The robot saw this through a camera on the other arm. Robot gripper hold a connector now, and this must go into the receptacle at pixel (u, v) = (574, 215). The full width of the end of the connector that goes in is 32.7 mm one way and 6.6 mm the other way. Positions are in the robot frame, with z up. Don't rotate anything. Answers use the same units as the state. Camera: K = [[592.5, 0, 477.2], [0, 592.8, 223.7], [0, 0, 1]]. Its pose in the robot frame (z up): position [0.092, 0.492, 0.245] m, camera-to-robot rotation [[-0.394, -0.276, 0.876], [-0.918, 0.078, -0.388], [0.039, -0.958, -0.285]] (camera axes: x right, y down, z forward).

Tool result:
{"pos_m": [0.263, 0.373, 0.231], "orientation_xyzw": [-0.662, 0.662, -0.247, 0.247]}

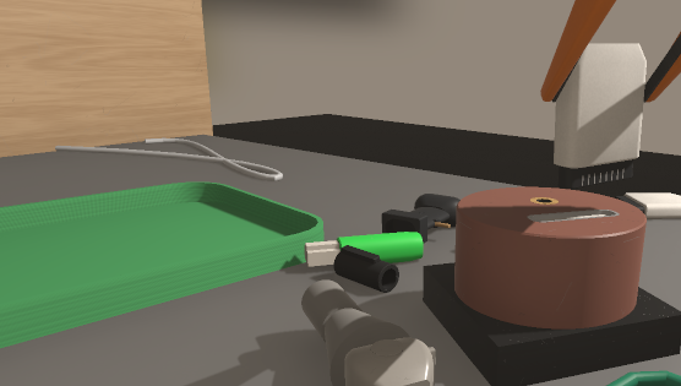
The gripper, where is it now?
[0.263, 0.373, 0.231]
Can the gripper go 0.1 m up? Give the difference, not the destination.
[0.000, 0.000, 0.100]
